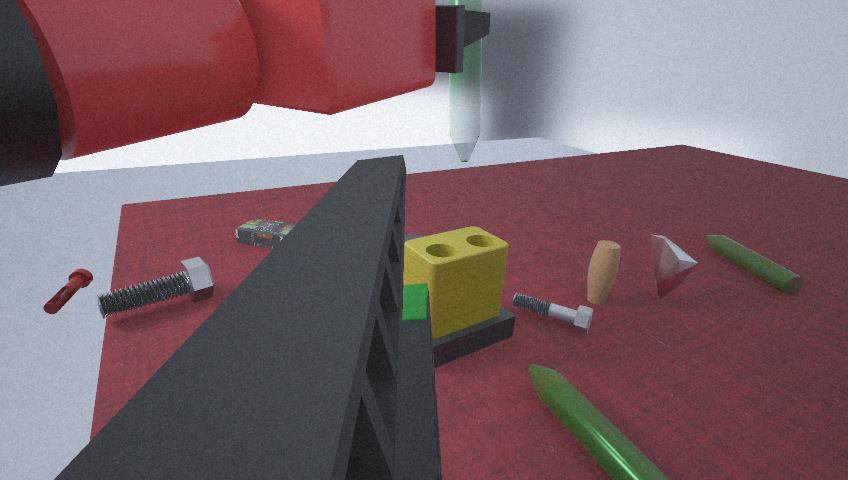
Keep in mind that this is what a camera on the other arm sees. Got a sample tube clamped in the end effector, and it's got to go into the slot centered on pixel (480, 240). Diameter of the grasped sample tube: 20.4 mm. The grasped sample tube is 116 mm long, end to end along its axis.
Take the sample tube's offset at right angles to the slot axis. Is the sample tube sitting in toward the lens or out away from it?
out
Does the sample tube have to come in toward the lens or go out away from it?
in
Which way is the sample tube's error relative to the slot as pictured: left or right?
Left
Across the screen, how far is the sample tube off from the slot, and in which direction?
16 mm to the left
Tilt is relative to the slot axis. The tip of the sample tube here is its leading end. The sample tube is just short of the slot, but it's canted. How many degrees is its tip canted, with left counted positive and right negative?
-4°
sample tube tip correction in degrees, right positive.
-4
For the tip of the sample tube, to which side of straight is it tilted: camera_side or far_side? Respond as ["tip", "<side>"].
["tip", "camera_side"]
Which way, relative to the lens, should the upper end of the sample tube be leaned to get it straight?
Toward the lens
